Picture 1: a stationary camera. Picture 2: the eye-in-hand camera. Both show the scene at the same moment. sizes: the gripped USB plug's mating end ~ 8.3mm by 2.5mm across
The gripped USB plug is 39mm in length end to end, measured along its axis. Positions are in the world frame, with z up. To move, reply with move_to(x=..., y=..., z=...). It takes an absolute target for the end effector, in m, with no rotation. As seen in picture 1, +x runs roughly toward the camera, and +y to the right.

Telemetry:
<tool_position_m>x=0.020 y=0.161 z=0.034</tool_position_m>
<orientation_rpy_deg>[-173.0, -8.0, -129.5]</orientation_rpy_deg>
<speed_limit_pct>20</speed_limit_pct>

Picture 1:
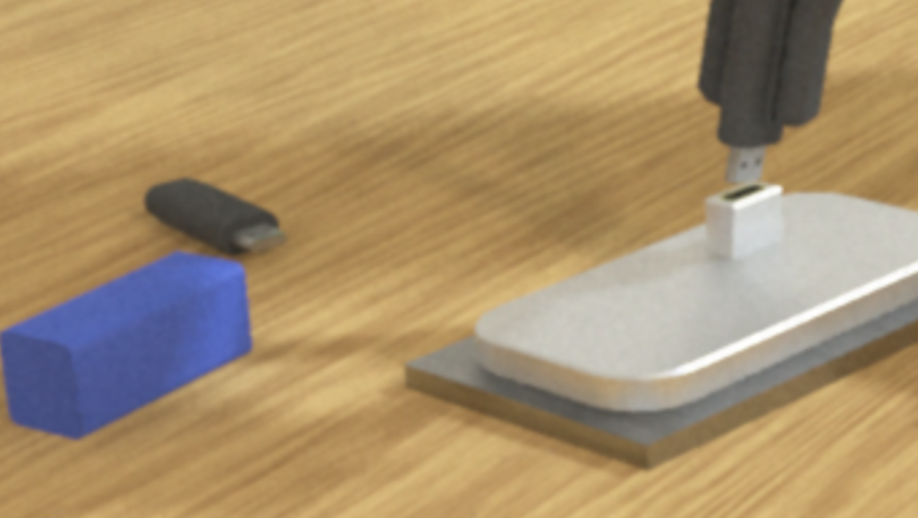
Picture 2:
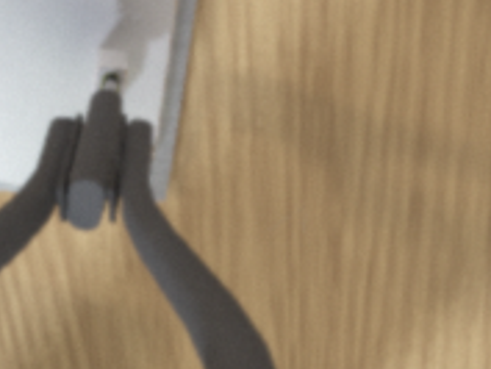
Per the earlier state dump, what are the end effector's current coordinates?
x=0.020 y=0.161 z=0.034

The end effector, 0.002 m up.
move_to(x=0.020, y=0.161, z=0.036)
